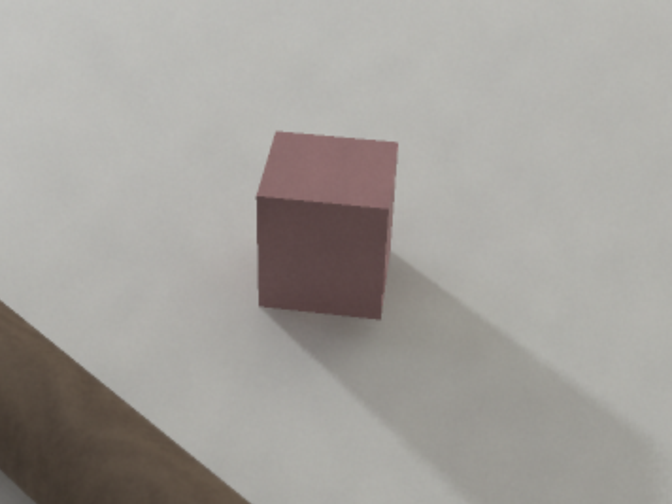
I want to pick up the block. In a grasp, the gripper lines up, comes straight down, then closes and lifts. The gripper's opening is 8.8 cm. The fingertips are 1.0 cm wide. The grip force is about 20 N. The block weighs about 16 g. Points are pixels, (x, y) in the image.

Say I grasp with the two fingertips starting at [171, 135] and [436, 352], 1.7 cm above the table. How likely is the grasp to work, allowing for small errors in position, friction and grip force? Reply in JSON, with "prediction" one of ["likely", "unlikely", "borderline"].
{"prediction": "unlikely"}
